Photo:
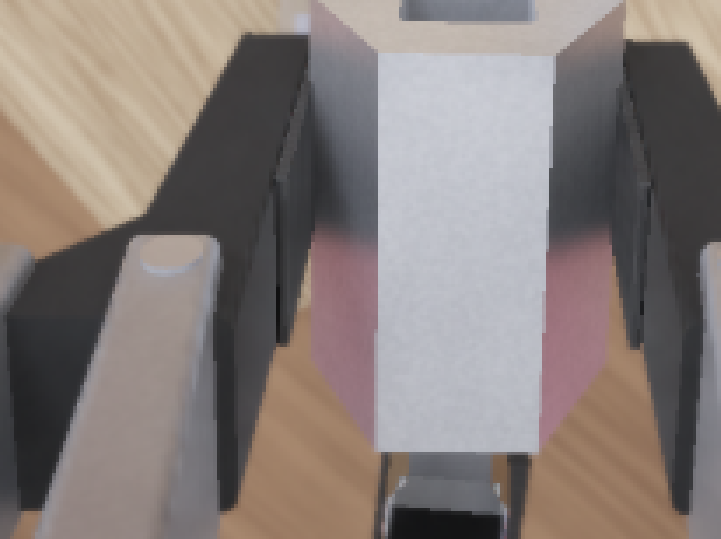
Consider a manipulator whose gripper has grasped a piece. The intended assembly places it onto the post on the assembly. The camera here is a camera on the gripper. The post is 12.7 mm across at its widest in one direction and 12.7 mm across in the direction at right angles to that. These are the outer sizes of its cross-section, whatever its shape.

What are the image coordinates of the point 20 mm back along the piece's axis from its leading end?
(463, 195)
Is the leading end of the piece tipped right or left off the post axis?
Right
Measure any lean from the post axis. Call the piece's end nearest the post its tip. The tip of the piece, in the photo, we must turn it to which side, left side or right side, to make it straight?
left
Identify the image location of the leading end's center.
(459, 363)
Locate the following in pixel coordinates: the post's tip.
(451, 449)
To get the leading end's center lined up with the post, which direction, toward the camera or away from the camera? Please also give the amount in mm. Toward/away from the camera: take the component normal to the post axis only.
Toward, 2 mm
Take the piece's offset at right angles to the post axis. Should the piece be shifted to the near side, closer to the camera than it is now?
Yes
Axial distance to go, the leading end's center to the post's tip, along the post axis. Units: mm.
9 mm
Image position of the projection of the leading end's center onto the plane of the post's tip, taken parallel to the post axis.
(450, 435)
